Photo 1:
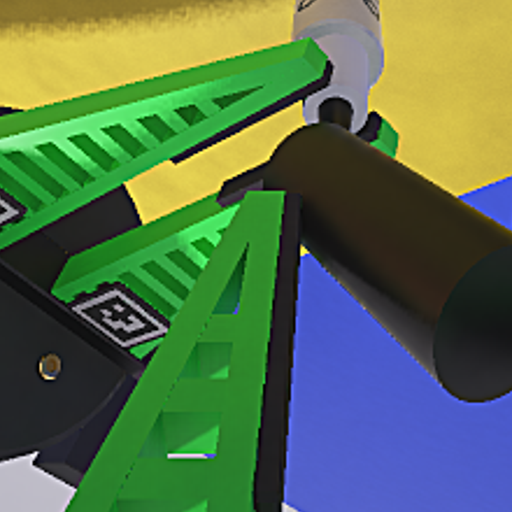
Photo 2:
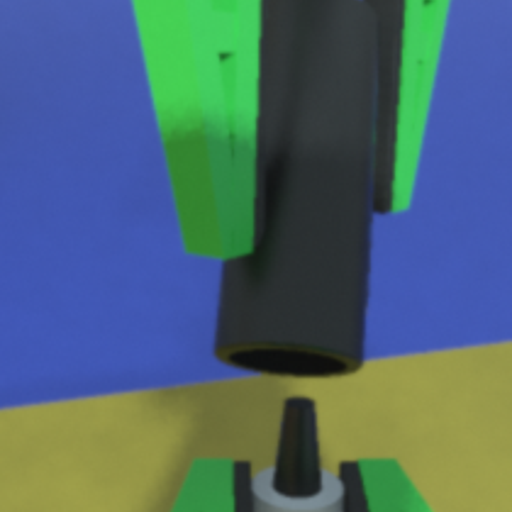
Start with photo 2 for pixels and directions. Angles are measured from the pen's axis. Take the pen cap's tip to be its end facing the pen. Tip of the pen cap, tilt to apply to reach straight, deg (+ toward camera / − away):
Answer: -32°

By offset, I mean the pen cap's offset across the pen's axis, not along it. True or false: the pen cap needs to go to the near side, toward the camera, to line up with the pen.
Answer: False

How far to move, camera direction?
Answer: 2.4 mm away from the camera.

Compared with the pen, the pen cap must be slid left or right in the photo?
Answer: Right

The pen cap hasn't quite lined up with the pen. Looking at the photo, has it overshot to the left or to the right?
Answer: It has overshot to the left.

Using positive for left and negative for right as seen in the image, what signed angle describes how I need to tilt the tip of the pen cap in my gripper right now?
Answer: -2°

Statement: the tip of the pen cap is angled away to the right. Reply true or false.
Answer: false

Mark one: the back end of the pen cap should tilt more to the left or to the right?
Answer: left
